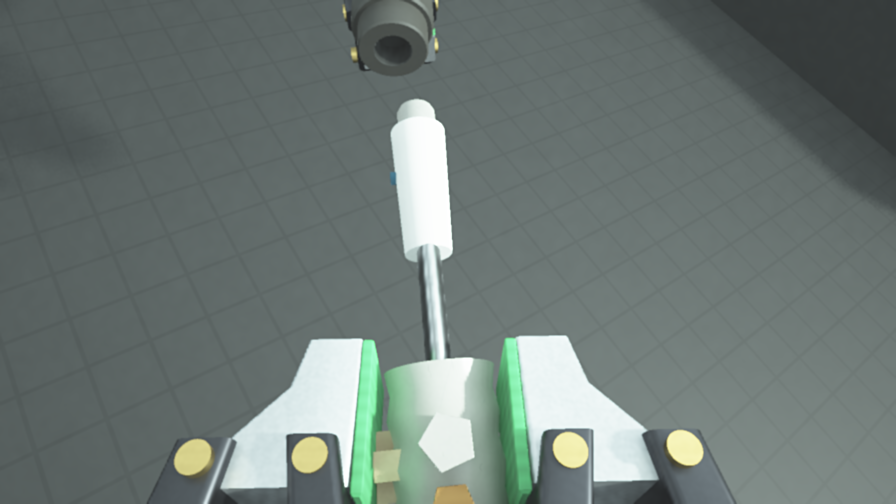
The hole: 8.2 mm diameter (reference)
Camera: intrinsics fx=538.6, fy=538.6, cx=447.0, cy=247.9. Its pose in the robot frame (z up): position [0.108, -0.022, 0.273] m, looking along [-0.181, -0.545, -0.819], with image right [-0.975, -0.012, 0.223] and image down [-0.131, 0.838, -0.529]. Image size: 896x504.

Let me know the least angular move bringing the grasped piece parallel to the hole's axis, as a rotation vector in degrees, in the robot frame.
[4, 0, -3]
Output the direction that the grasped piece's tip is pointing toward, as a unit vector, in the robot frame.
[0.15, -0.98, 0.15]
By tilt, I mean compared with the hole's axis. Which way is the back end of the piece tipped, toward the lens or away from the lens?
Away from the lens
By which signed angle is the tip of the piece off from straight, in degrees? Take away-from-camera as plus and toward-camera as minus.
-5°
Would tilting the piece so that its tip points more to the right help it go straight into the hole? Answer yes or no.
yes
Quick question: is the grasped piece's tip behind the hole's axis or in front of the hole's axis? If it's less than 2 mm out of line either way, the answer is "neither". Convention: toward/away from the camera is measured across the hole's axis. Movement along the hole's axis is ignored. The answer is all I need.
neither
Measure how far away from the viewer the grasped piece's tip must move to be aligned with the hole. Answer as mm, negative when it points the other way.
0
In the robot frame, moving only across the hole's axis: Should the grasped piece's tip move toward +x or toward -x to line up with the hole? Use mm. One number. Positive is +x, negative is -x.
4
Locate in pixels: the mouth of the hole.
(393, 51)
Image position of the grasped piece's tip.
(415, 109)
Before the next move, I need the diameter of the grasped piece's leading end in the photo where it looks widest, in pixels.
32
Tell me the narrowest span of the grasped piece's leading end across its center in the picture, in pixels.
20
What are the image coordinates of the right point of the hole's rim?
(411, 51)
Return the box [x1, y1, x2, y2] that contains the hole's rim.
[374, 36, 411, 65]
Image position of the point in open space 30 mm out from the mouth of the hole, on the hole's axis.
(394, 159)
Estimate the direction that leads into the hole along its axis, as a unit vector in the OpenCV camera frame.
[-0.06, -0.89, 0.46]
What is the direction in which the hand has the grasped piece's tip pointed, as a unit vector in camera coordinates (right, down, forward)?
[-0.10, -0.92, 0.38]
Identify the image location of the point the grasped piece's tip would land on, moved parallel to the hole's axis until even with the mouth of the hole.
(413, 49)
